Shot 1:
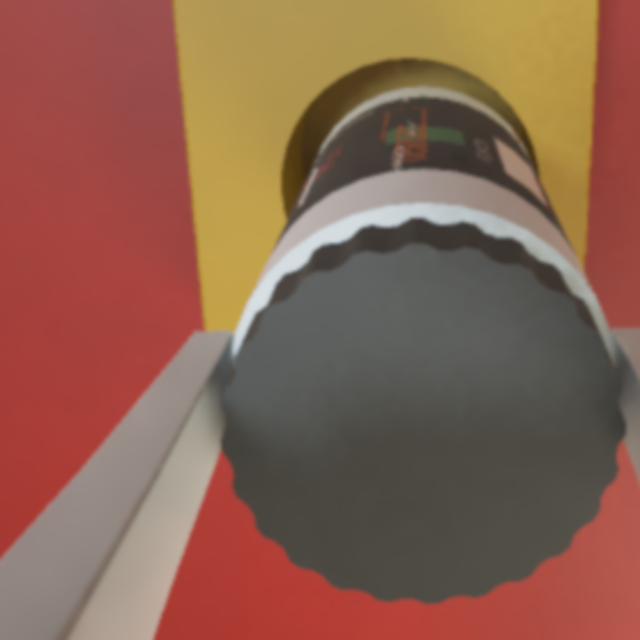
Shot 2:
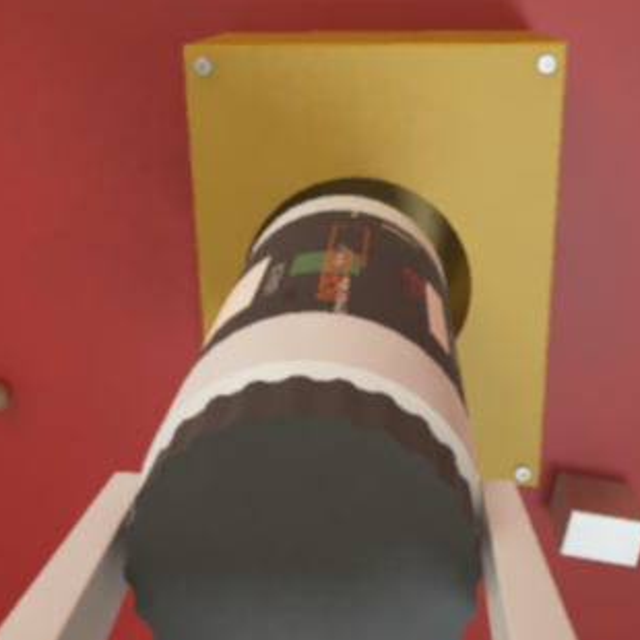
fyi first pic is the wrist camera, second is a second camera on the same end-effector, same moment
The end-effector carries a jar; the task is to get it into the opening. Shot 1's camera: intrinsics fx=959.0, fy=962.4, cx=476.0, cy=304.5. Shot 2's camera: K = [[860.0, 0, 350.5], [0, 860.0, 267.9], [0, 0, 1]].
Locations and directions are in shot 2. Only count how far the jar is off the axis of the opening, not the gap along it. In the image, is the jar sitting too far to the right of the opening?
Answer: No
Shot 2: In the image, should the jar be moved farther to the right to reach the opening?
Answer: Yes
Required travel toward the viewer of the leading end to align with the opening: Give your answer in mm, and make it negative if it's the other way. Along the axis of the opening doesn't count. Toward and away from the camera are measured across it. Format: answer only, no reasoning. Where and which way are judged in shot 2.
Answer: -0.7
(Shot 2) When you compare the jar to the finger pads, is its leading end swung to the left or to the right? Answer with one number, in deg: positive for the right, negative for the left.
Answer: 0
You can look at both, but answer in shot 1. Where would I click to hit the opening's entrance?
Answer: (411, 190)
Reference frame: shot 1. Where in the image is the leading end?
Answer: (424, 199)
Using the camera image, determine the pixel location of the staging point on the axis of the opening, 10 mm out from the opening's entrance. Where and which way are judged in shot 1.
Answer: (411, 200)
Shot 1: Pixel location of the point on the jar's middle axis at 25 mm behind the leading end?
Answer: (424, 227)
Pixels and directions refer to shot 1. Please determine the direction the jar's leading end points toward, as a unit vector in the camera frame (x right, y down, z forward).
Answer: [-0.05, -0.36, 0.93]
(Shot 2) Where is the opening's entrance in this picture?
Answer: (356, 289)
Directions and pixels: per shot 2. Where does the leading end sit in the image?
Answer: (344, 291)
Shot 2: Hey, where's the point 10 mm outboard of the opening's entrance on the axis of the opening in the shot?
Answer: (355, 301)
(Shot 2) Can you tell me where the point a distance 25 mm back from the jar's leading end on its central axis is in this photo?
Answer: (339, 323)
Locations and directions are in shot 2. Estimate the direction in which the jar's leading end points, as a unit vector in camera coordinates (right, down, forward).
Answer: [0.05, -0.32, 0.95]
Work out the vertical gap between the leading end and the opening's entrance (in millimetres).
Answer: 4.8 mm
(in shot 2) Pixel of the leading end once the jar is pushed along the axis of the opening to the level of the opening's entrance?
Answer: (345, 285)
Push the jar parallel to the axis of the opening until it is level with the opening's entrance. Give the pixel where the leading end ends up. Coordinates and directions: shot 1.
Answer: (424, 195)
